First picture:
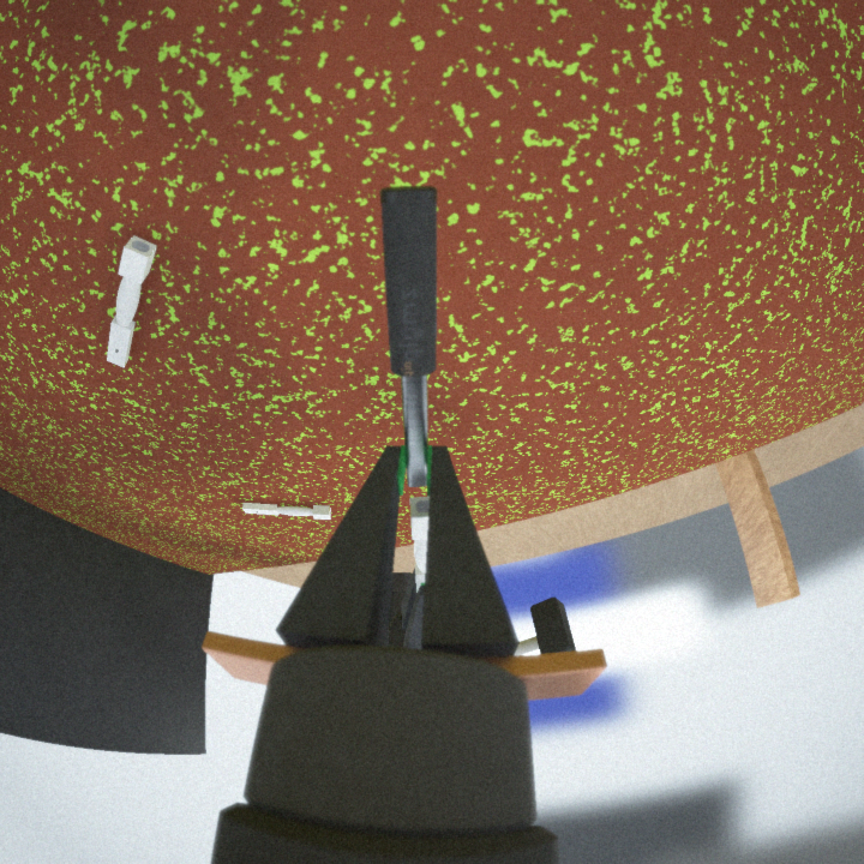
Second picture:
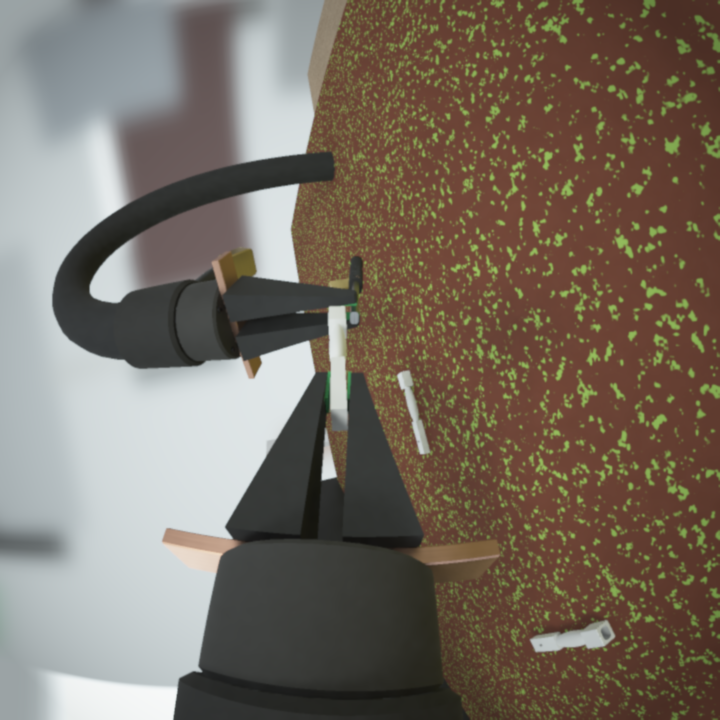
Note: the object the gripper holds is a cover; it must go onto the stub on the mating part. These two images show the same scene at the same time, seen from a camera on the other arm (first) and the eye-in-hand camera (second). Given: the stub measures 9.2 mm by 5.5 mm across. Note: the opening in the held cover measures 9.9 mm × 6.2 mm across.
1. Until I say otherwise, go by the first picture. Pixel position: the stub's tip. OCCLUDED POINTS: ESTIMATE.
[417, 482]
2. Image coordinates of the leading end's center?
[427, 506]
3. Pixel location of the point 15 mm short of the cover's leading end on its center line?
[427, 525]
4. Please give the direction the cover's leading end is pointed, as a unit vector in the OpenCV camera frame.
[0.01, -0.73, -0.69]
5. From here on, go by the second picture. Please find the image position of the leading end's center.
[337, 315]
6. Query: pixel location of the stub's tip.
[354, 318]
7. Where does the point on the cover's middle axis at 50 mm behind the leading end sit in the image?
[338, 359]
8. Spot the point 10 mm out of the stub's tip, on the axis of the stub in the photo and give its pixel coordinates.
[353, 325]
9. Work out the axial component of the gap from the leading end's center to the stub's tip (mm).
3.3 mm
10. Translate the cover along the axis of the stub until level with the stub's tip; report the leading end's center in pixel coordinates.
[337, 313]
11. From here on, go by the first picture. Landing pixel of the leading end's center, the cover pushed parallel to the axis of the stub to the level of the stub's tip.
[427, 501]
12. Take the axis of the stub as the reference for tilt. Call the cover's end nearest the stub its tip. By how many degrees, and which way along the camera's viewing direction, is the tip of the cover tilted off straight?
4° toward the camera
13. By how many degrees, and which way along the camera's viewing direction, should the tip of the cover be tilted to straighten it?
4° away from the camera
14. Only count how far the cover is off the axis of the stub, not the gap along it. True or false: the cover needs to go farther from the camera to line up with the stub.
True
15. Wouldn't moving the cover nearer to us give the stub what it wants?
No
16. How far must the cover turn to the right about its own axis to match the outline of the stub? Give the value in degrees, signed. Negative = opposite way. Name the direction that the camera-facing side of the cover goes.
1
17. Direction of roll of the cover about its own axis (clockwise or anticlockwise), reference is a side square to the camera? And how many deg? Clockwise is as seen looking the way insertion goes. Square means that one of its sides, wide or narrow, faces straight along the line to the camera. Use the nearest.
clockwise, 4°
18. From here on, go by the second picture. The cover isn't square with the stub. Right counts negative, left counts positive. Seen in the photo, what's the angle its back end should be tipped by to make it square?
4°
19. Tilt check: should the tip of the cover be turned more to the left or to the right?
right
